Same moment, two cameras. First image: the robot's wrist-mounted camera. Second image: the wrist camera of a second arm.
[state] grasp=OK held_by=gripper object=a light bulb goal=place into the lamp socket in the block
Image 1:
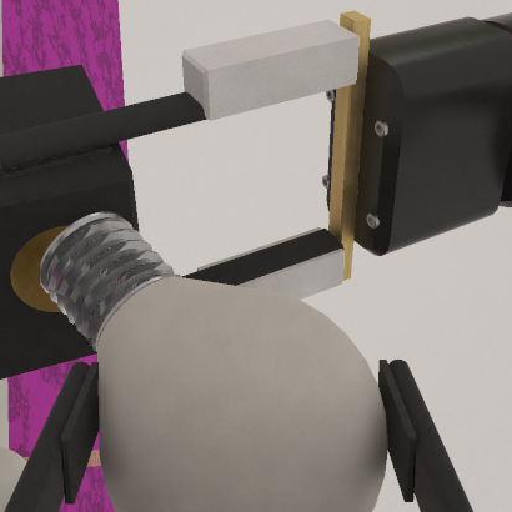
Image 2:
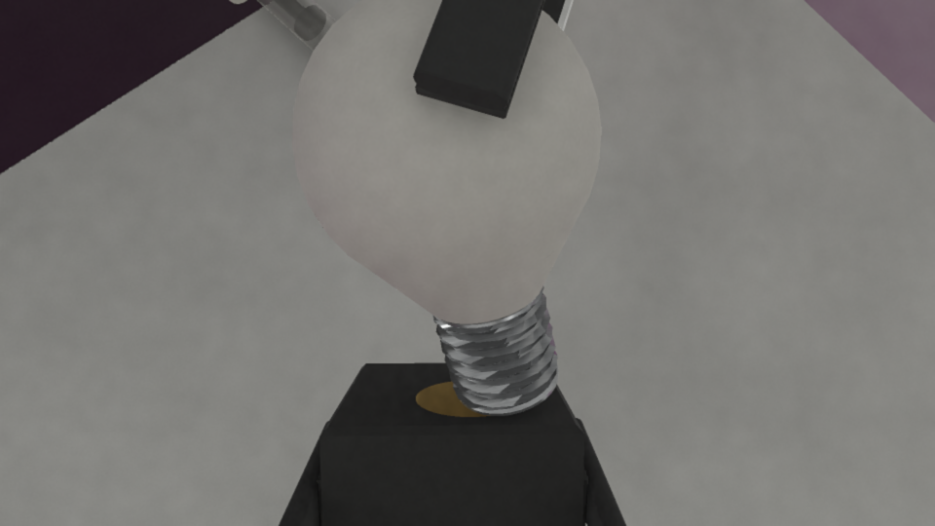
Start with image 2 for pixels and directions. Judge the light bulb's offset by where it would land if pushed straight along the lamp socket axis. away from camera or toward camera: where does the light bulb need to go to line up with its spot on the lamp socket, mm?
away from camera, 4 mm
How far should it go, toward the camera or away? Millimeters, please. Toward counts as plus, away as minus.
-4 mm
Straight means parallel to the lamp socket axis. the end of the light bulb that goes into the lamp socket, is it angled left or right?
right
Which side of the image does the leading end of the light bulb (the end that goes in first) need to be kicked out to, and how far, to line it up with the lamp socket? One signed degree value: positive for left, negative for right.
12°
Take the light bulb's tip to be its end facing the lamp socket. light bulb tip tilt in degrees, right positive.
12
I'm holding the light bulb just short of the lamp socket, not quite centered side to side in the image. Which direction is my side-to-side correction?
Leftward.
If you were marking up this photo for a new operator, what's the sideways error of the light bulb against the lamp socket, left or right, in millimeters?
Right, 9 mm
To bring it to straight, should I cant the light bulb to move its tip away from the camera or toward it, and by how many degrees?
Tip toward the camera, 22°
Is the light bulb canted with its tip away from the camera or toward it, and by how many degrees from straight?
Tip away from the camera, 22°
